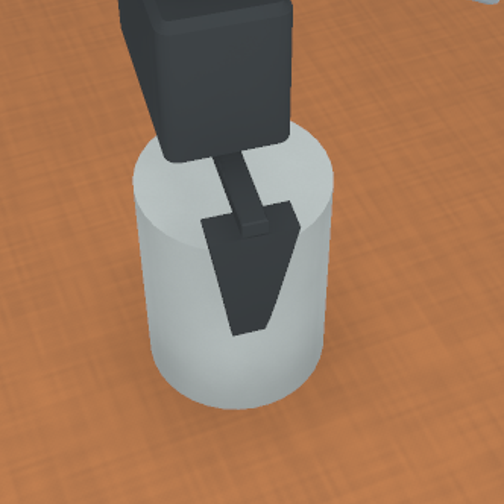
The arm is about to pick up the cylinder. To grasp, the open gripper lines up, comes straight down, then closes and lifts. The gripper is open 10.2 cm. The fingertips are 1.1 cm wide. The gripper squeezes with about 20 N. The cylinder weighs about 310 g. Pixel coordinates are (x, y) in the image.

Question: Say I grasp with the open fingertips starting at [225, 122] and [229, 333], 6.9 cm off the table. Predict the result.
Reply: It's held firmly, and lifts cleanly.
